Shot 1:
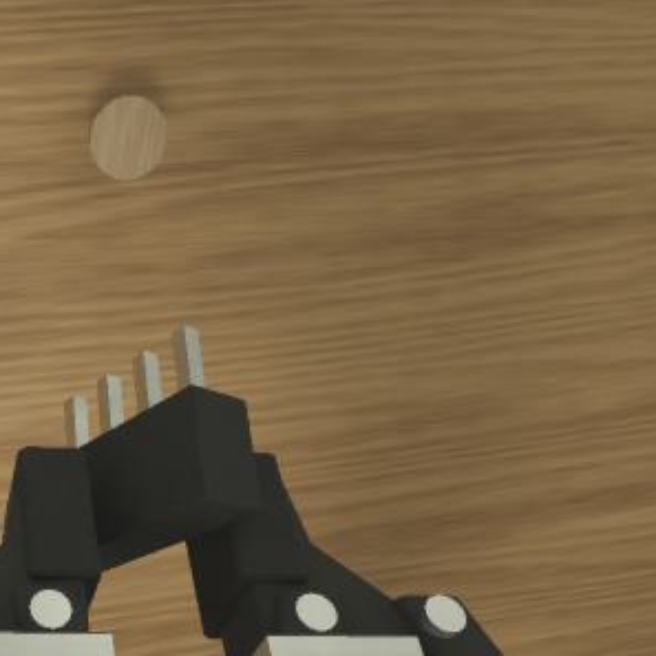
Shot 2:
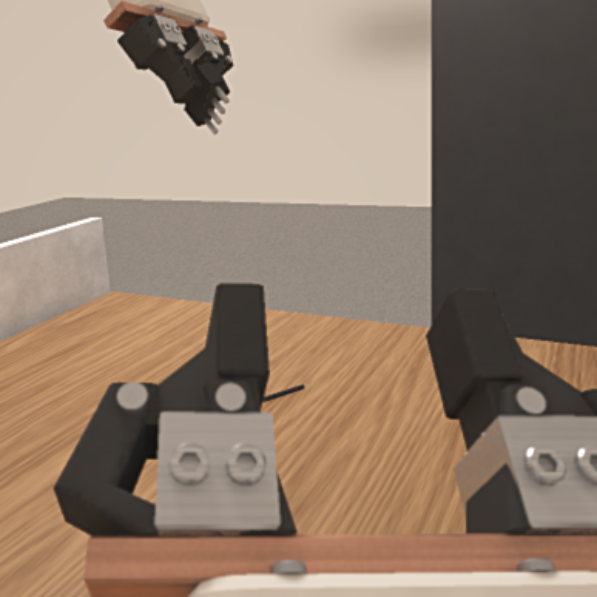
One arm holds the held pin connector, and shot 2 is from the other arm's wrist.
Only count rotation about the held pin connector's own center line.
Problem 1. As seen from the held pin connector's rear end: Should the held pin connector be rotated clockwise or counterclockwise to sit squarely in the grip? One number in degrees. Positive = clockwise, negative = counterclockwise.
-26
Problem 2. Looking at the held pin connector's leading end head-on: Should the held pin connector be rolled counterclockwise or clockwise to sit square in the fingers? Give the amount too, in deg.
clockwise, 26°
